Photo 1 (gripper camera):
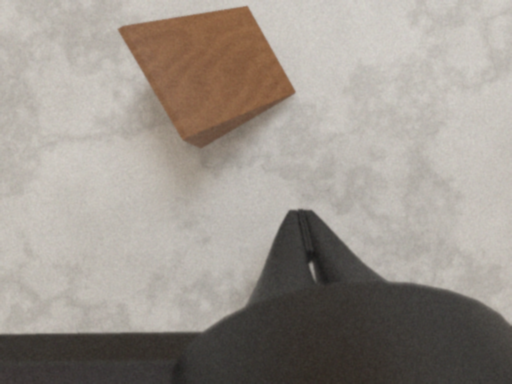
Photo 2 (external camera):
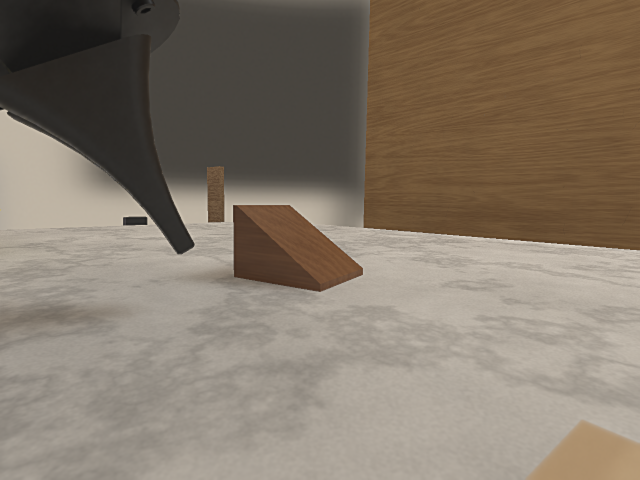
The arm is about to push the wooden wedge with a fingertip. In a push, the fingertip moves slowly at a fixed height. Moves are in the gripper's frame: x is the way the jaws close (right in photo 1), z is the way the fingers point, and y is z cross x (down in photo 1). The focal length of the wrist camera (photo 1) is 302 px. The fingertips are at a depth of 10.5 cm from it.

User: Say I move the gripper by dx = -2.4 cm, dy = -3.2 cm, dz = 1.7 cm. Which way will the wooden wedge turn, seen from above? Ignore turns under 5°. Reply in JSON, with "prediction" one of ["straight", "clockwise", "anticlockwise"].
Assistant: {"prediction": "straight"}

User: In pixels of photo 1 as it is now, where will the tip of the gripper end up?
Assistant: (228, 109)
